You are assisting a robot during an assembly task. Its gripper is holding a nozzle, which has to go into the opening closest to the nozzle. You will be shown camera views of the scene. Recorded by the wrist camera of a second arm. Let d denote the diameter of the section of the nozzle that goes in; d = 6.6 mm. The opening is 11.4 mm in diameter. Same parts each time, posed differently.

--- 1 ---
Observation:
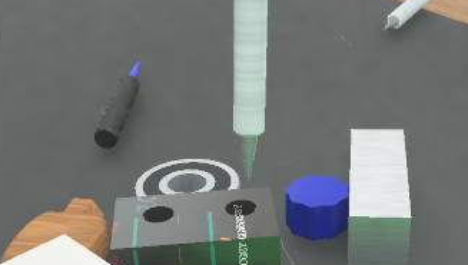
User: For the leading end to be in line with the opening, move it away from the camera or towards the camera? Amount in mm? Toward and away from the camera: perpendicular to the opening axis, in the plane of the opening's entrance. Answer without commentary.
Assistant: 0.4 mm towards
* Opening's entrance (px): (240,207)
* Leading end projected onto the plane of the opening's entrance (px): (249,206)
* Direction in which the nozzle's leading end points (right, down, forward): [-0.01, 0.89, 0.45]
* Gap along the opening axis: 11.1 mm

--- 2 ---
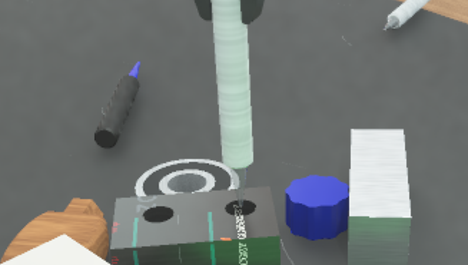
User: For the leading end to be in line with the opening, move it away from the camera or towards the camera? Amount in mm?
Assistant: 0.0 mm
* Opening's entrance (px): (240,207)
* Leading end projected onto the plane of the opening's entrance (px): (240,207)
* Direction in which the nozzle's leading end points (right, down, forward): [0.06, 0.82, 0.56]
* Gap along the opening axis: 0.8 mm

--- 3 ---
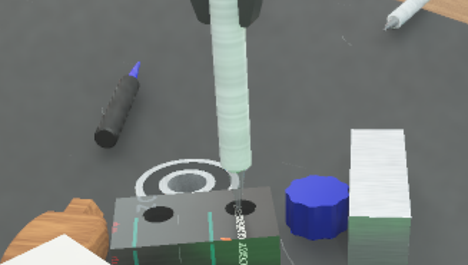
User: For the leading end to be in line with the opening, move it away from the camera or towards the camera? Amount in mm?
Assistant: 1.5 mm away
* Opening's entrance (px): (240,207)
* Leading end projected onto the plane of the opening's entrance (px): (238,210)
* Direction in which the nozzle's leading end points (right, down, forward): [0.05, 0.82, 0.56]
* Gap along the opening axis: 0.3 mm

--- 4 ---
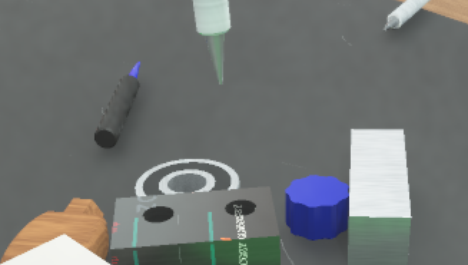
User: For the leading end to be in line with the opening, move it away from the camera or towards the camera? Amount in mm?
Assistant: 2.9 mm away
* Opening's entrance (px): (240,207)
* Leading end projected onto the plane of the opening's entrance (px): (229,212)
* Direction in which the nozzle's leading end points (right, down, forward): [0.11, 0.84, 0.53]
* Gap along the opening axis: 48.7 mm

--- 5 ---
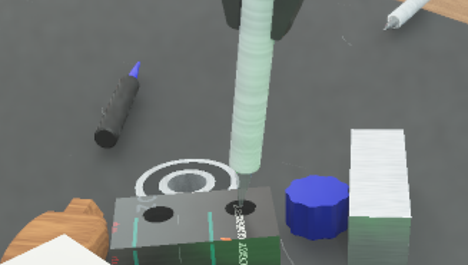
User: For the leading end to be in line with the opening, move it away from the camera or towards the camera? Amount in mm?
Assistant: 1.4 mm away
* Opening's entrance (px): (240,207)
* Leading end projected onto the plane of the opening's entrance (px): (240,209)
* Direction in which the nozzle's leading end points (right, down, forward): [-0.07, 0.73, 0.68]
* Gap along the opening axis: 1.8 mm

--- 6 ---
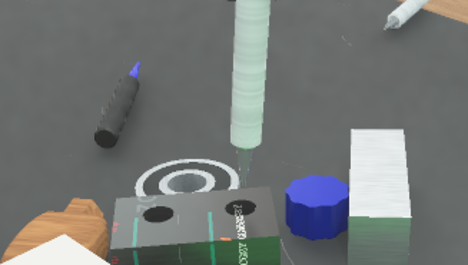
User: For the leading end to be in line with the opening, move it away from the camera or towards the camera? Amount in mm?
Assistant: 3.0 mm towards
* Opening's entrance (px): (240,207)
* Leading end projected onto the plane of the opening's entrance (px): (244,203)
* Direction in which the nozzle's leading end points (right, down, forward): [-0.04, 0.80, 0.60]
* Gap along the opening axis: 7.4 mm

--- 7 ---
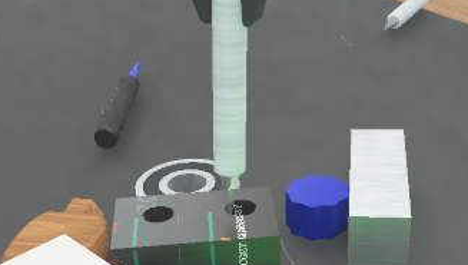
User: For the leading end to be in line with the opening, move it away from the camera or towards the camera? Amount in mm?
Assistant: 9.0 mm away
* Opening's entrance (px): (240,207)
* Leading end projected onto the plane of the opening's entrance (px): (229,221)
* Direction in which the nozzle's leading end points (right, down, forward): [0.00, 0.86, 0.52]
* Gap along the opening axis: 2.0 mm

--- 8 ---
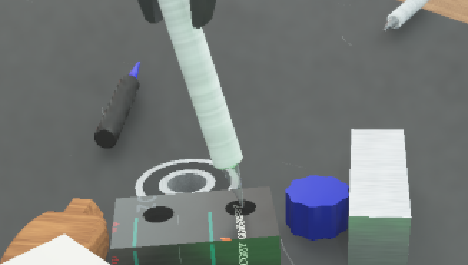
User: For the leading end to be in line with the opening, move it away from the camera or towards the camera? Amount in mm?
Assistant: 0.3 mm towards
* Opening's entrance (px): (240,207)
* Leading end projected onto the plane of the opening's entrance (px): (243,207)
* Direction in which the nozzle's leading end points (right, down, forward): [0.29, 0.84, 0.46]
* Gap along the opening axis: 0.3 mm
